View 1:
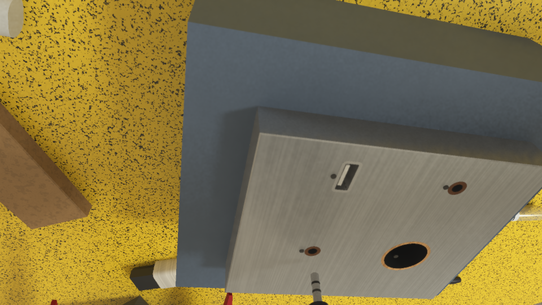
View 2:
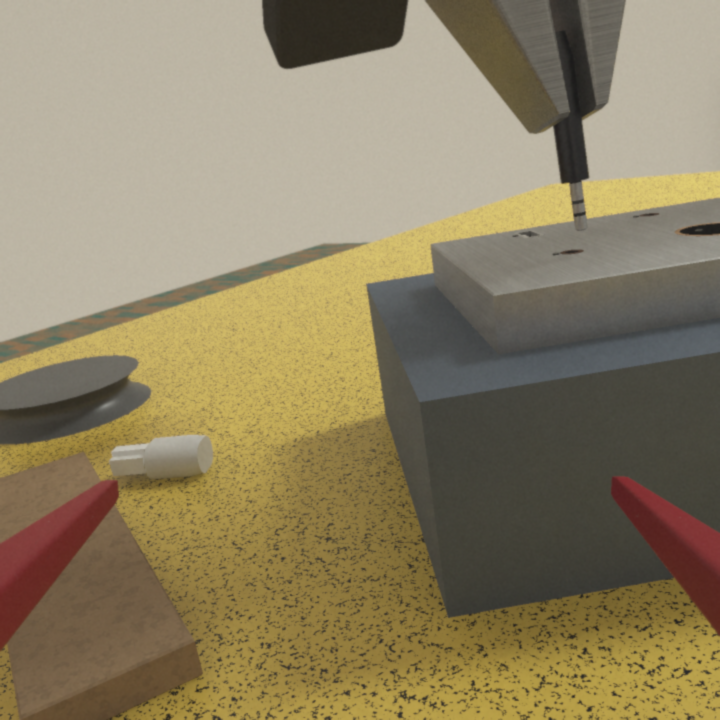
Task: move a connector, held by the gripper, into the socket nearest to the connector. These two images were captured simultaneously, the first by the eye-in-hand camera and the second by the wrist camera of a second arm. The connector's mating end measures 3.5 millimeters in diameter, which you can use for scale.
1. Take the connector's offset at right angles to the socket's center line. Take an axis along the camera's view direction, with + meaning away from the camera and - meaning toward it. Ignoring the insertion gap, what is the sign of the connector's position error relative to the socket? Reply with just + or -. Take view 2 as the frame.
-

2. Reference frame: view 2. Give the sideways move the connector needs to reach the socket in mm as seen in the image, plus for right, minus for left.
-3.1 mm

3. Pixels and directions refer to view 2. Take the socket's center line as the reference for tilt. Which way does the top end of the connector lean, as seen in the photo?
Left
